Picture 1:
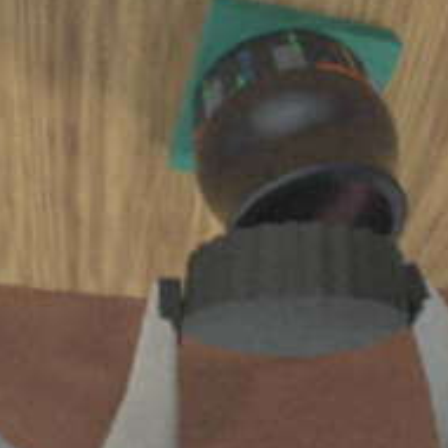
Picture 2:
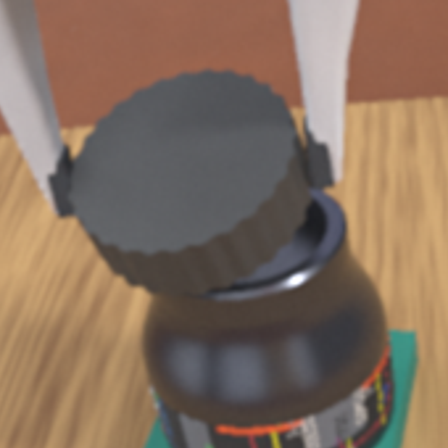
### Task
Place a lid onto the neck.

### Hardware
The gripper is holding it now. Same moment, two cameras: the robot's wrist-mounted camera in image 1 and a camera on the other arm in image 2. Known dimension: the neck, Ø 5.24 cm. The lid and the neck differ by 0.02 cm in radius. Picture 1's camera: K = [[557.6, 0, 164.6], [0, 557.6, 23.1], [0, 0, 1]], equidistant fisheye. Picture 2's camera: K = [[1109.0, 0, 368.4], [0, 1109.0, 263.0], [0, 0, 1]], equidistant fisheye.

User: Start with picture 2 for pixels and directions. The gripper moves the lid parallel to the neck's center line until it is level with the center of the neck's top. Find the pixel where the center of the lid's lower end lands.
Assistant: (208, 235)
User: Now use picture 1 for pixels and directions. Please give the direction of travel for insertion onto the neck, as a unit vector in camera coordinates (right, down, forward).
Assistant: [0.00, -0.44, 0.90]
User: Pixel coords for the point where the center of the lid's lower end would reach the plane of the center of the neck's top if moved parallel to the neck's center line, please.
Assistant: (288, 239)
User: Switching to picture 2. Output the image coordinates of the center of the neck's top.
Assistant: (243, 231)
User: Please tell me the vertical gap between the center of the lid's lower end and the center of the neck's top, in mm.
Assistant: 10.6
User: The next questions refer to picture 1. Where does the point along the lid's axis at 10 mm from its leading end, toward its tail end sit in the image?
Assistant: (294, 304)
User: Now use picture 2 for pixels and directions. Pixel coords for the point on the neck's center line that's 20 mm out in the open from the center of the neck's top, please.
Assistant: (231, 163)
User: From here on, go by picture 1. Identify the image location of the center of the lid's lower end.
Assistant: (294, 269)
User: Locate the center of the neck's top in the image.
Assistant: (320, 236)
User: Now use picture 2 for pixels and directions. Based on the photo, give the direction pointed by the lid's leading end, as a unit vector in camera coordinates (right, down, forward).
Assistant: [0.19, 0.57, 0.80]
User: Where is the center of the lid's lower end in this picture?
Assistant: (201, 200)
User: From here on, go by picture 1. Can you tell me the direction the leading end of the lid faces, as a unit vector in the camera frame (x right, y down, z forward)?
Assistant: [0.12, -0.68, 0.72]
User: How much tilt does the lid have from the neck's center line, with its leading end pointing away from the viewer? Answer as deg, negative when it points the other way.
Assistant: -14
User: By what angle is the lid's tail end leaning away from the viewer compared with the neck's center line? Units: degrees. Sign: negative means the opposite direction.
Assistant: 14
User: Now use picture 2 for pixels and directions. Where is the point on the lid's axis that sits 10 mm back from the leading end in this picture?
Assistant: (188, 175)
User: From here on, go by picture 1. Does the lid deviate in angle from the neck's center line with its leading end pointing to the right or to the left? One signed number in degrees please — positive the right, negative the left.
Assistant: 12
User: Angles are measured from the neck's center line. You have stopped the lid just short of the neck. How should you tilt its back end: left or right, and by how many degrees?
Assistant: Right, 12°
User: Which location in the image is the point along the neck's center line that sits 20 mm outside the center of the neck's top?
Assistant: (335, 293)
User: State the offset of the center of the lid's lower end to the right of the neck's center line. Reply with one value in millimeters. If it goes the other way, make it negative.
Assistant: -8.6
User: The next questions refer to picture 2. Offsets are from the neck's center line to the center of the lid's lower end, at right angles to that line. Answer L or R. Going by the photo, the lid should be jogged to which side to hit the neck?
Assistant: R
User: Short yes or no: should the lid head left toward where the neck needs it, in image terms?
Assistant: No
